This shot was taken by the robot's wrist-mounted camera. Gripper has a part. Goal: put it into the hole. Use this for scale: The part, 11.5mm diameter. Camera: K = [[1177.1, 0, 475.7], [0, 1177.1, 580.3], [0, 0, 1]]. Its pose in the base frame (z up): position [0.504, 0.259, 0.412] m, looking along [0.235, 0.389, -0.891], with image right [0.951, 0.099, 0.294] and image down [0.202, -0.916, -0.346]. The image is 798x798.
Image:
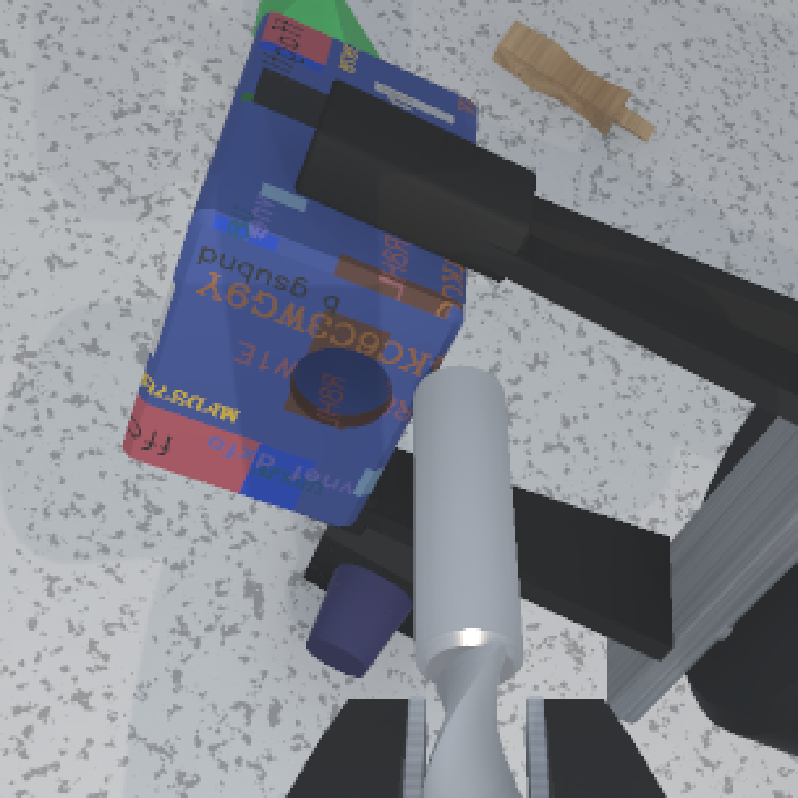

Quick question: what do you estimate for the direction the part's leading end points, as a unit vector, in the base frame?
[-0.05, 0.96, -0.27]

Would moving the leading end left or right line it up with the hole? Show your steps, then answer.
Leading end at (459, 393), hole at (341, 389)
Gap along the axis ≈ 0.6 mm
Pushed straight in, it lands at (459, 390)
Its miss has a component of 117.7 px right
Scale that way ≈ 7.95 px/mm
Offset = 117.7 / 7.95 = 14.8 mm
Final answer: Left

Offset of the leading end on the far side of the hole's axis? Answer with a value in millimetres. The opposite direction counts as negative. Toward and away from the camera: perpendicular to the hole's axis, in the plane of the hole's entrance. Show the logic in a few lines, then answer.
Leading end at (459, 393), hole at (341, 389)
Gap along the axis ≈ 0.6 mm
Pushed straight in, it lands at (459, 390)
Its miss has a component of 14.4 px towards the camera
Scale that way ≈ 6.13 px/mm
Offset = 14.4 / 6.13 = 2.3 mm
Final answer: -2.3

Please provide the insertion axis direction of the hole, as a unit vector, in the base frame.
[0.04, 0.95, -0.31]

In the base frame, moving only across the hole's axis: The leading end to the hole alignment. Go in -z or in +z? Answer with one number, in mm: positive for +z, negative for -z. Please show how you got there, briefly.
Move right ≈ -14.8 mm, along [0.98, 0.02, 0.18]
Move away from the camera ≈ 2.4 mm, along [0.17, -0.32, -0.93]
z: -14.8 × 0.18 + 2.4 × -0.93 = -4.9 mm
Final answer: -4.9

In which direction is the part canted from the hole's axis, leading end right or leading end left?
Left

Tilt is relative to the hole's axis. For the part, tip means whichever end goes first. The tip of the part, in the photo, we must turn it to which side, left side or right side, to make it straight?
right

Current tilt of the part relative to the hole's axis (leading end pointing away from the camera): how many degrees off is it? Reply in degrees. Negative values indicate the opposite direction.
-4

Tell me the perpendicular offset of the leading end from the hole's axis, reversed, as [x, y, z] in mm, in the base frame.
[-14.2, -1.1, -4.8]
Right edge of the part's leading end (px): (495, 396)
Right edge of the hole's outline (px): (392, 395)
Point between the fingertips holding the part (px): (476, 715)
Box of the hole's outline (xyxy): [289, 347, 392, 428]
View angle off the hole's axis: 41 deg
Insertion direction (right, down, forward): [0.03, -0.75, 0.66]
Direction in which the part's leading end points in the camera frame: [-0.04, -0.80, 0.60]
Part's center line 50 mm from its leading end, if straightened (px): (436, 724)
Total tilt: 6 deg
